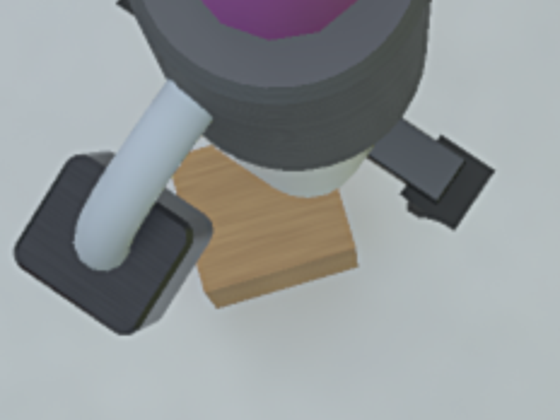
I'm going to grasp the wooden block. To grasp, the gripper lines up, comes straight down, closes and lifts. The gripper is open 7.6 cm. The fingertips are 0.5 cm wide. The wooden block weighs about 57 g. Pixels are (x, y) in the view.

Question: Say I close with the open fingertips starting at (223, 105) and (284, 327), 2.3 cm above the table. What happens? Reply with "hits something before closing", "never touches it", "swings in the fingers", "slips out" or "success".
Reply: success
